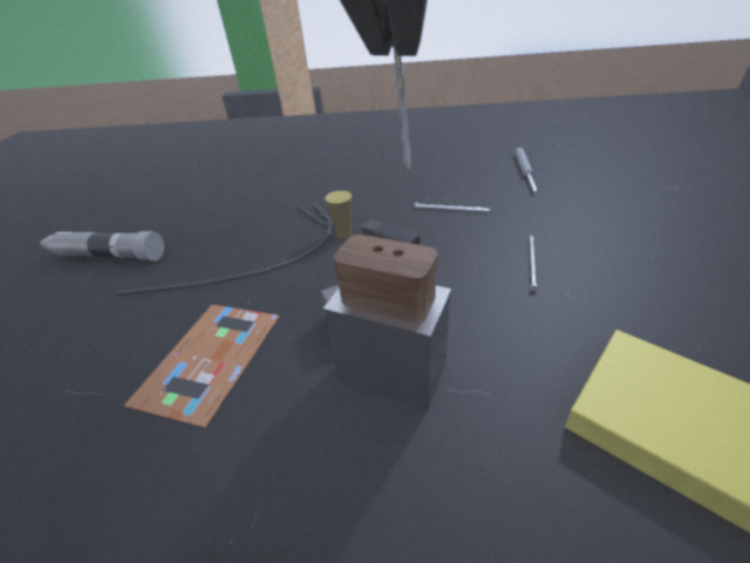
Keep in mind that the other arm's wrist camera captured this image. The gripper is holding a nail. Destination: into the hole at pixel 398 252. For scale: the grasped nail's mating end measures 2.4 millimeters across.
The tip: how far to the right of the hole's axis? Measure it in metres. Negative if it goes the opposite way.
0.005
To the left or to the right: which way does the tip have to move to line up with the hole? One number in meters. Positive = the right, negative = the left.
-0.005
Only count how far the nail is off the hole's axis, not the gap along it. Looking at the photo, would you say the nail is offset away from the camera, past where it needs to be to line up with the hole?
No
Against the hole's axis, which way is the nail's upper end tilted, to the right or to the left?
Left
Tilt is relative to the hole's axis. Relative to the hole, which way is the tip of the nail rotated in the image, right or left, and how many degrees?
Right, 4 degrees
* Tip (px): (408, 170)
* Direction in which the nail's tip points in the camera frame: [0.14, 0.78, 0.61]
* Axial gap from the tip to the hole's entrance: 0.041 m
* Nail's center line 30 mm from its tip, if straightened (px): (407, 81)
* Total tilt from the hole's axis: 4 deg
